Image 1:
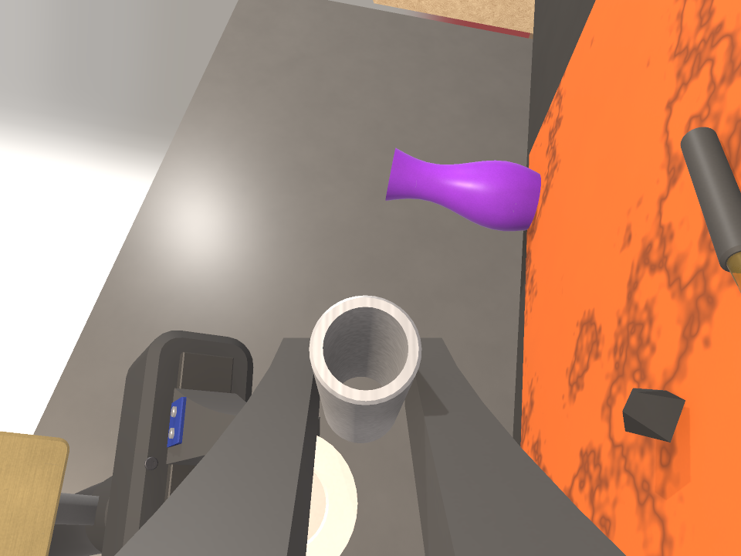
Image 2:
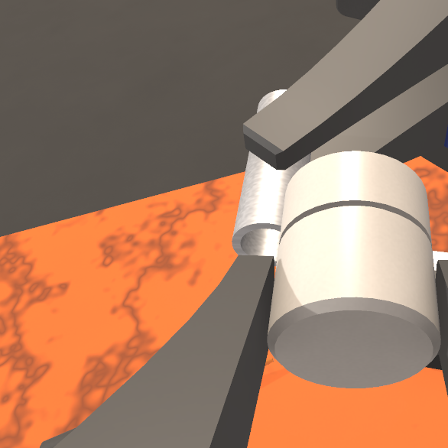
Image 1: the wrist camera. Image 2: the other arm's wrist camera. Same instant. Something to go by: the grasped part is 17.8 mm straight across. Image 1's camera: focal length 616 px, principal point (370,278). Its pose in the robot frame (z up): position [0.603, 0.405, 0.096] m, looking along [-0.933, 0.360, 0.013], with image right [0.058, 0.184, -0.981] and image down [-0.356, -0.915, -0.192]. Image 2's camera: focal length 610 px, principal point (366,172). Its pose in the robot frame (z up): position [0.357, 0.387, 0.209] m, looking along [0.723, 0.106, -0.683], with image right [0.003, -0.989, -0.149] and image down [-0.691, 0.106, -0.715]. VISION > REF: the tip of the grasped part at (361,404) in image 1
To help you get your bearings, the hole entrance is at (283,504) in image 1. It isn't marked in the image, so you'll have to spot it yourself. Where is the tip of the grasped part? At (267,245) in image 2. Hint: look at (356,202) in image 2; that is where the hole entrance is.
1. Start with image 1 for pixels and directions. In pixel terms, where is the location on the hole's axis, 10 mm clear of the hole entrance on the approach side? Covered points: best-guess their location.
(278,503)
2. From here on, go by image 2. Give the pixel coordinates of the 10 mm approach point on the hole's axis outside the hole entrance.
(356,172)
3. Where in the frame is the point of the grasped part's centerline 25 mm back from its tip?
(277,174)
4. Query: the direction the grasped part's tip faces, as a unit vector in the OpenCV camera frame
[0.00, 0.71, -0.70]
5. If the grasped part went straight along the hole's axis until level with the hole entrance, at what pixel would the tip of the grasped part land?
(267,246)
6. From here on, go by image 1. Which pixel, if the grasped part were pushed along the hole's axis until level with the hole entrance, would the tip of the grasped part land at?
(361,404)
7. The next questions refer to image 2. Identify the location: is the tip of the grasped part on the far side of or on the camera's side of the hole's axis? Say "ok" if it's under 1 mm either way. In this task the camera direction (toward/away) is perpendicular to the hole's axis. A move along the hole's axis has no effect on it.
Far side
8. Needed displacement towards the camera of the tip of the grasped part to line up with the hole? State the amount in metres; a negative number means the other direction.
0.0190
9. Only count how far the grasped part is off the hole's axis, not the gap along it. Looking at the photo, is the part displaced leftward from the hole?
Yes
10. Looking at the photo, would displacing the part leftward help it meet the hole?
No
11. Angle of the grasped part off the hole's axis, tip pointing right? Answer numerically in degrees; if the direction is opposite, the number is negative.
0.0
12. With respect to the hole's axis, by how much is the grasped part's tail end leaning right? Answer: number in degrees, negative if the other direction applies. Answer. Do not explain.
0.0
